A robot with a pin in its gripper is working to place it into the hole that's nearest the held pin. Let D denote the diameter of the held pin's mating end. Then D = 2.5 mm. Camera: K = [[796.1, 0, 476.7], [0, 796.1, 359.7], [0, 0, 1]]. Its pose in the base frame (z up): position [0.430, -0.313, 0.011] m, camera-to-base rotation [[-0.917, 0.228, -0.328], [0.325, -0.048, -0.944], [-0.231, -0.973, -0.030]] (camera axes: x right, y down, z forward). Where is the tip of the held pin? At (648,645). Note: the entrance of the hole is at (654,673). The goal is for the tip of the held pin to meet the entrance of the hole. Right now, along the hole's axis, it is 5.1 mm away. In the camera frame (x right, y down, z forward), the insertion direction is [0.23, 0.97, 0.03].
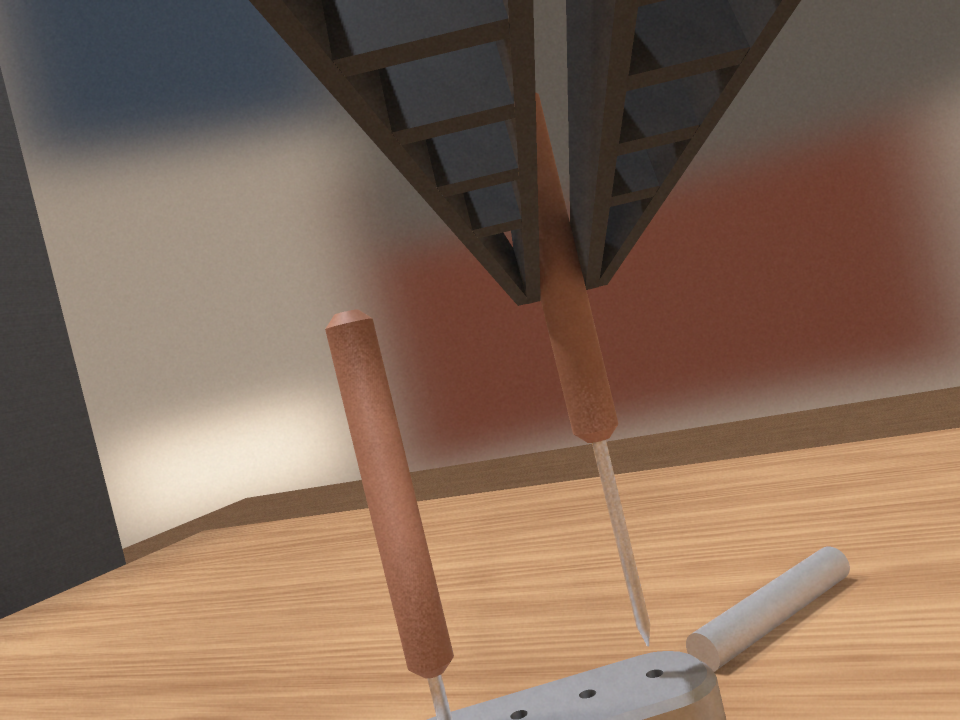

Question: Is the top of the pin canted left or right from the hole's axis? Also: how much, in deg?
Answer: 0°
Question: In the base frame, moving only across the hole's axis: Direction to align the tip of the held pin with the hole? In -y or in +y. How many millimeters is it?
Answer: -y, 0.4 mm
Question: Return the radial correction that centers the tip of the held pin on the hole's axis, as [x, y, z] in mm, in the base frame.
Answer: [-0.1, -0.4, 0.0]
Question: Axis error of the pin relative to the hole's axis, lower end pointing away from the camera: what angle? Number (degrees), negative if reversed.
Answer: -1
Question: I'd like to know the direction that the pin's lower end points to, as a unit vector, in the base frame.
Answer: [0.00, 0.02, -1.00]
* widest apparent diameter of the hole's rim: 18 px
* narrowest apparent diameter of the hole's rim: 8 px
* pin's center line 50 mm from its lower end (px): (579,362)
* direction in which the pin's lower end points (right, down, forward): [0.24, 0.97, 0.01]
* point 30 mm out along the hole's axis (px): (615,505)
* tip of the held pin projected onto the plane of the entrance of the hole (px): (655,674)
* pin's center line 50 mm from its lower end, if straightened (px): (582,362)
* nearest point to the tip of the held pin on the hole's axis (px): (647,645)
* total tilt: 1°
